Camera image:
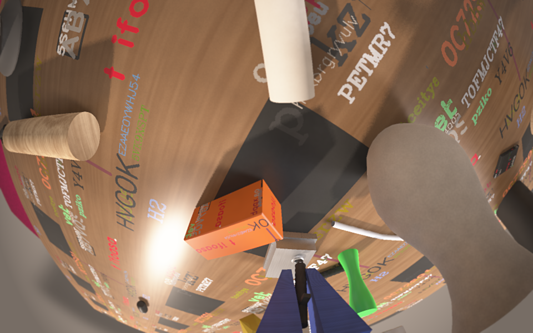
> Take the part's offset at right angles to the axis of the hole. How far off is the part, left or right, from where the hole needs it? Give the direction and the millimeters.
1.8 mm right
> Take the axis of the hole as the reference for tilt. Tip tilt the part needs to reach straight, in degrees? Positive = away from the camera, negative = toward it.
-16°
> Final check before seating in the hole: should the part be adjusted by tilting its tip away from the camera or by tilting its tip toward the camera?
It should be adjusted by tilting its tip 16° toward the camera.
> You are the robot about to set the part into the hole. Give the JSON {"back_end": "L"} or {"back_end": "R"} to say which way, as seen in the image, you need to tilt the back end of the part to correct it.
{"back_end": "R"}
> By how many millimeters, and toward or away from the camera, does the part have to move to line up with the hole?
2.7 mm away from the camera.
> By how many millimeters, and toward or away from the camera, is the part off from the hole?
2.7 mm toward the camera.
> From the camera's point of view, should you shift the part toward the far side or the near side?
The far side
